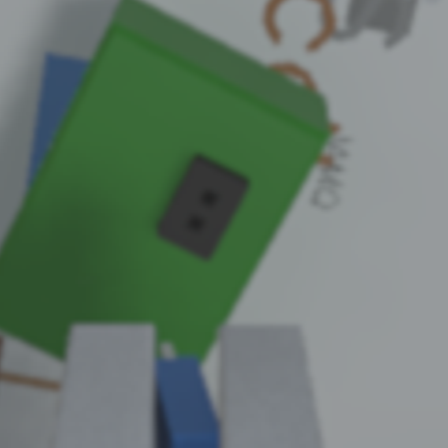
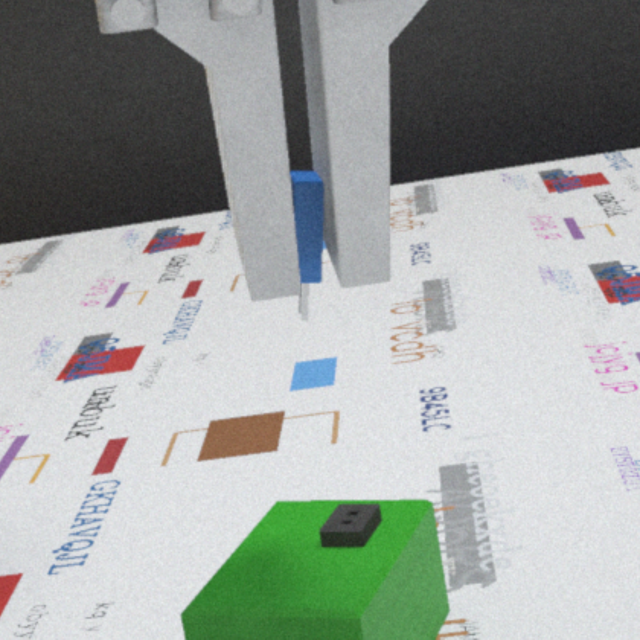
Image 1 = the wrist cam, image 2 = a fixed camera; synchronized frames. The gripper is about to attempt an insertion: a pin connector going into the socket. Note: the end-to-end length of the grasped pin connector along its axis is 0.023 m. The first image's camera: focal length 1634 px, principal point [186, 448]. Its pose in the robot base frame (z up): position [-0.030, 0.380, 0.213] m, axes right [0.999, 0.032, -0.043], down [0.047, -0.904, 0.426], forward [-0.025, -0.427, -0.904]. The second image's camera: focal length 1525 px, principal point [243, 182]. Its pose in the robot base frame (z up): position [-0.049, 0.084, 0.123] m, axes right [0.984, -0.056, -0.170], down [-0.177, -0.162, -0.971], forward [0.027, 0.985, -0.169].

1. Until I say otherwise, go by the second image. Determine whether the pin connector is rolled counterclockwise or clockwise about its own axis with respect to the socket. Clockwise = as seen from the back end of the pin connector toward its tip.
counterclockwise

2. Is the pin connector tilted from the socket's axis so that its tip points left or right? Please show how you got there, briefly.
Tip at [303, 316]
20 mm back along its center line: [305, 193]
If it were straight, that would be at [282, 193]
The difference has a component of 23.5 px right
At about 6.44 px/mm, that's 23.5 / 6.44 = 3.6 mm
Its back end leans asin(3.6 / 20) = 10° that way, so its tip points left
So: left

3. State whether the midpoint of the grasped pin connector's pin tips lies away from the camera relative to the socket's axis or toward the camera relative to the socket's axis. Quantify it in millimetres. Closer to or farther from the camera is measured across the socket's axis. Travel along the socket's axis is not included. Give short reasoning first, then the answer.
The second image: tip at [303, 316], socket at [349, 517]
The first image: tip at [165, 363], socket at [202, 211]
Let g be the gap along the axis, d the offset away from the second image's camera, and s the offset to the right in the second image
s ≈ -2.0 mm
In the second image it looks 31.7 mm out along the axis: 0.92 g + 0.38 d = 31.7
In the first image it looks 15.6 mm out along the axis: 0.29 g - 0.96 d - 0.02 s = 15.6
Solving: g = 36.6 mm, d = -5.2 mm
So: toward, 5.2 mm

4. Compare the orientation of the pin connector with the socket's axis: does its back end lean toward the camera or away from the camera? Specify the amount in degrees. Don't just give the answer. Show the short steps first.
If it were straight, the pin connector would be seen about 75° from end-on
It's seen about 72° from end-on
Its back end leans 75 - 72 = 3° toward the camera, so its tip points away from the camera
So: toward, 3°
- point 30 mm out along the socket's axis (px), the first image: [192, 297]
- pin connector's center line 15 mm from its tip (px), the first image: [185, 434]
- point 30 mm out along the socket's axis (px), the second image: [320, 344]
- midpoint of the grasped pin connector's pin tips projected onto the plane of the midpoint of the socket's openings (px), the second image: [339, 531]
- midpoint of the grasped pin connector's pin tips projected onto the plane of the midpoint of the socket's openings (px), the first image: [182, 250]
